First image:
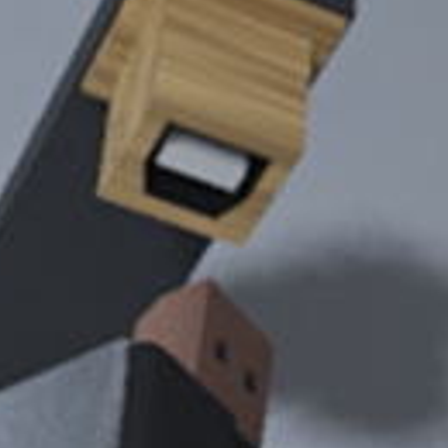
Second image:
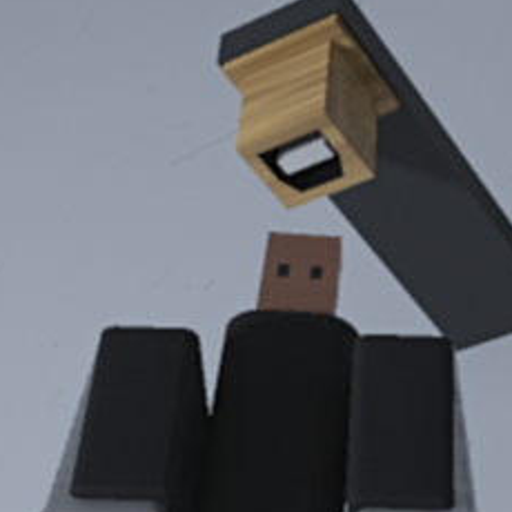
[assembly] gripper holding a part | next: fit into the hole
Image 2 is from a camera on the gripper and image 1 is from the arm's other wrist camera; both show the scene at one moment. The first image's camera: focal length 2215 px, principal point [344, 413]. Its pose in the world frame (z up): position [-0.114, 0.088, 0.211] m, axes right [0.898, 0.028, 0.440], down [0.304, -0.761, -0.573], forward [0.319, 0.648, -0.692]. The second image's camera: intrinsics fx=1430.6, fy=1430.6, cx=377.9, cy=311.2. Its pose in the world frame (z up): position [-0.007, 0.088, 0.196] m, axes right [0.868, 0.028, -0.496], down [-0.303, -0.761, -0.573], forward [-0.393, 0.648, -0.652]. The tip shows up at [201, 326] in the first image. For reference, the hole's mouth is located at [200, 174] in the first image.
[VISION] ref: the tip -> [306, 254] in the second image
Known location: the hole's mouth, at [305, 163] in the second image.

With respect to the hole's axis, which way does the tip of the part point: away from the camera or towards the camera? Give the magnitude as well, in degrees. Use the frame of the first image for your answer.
Away, 2°

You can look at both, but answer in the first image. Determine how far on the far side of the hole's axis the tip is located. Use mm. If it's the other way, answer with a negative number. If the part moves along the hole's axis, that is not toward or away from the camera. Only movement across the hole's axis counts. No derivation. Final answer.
0.4

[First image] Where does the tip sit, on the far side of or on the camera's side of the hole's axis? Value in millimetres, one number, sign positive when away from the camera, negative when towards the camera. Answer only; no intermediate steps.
0.4

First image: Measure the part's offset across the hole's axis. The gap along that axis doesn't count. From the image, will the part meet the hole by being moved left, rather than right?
Yes

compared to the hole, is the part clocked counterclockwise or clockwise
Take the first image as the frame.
clockwise

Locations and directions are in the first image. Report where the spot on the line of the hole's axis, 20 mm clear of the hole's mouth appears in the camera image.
[180, 371]

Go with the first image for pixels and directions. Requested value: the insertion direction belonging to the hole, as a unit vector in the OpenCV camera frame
[0.03, -0.76, 0.65]

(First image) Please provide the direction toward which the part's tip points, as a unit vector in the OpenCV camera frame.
[0.06, -0.74, 0.67]

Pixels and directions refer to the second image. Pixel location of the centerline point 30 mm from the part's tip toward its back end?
[273, 483]

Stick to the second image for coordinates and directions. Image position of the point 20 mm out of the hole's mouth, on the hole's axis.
[293, 290]

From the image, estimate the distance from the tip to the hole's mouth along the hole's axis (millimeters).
15.2 mm

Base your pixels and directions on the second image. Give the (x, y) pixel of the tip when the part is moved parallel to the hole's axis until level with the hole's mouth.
[314, 159]

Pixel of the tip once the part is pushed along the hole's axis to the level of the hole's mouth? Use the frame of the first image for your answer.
[215, 179]

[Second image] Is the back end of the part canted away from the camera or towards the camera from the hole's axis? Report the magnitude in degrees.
Away, 1°
